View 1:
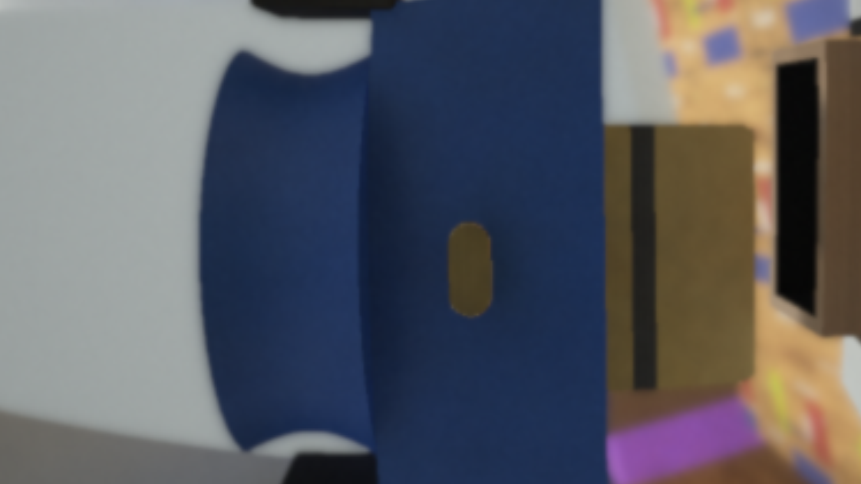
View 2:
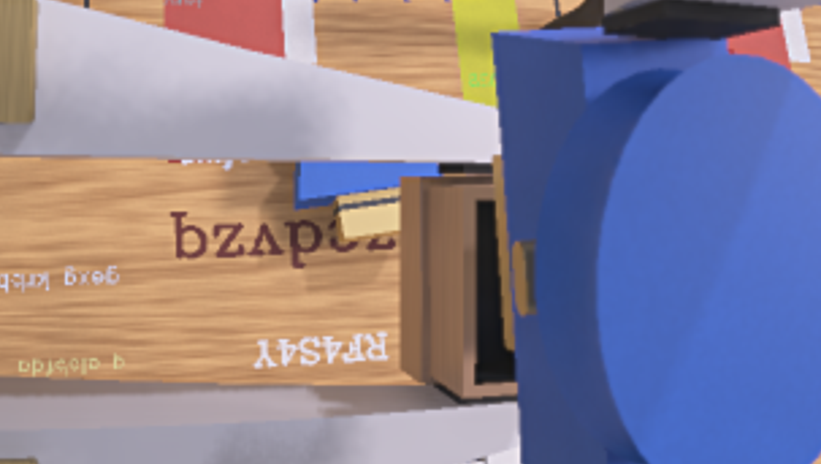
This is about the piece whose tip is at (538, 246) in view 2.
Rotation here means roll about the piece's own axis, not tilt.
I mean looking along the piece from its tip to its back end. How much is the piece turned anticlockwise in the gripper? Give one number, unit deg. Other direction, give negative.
-5.5

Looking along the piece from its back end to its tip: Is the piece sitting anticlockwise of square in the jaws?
Yes

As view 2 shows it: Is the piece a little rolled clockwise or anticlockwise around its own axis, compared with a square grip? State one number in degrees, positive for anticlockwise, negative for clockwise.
5.5

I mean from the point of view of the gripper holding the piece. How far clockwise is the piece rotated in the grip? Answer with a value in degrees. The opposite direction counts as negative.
-5.5
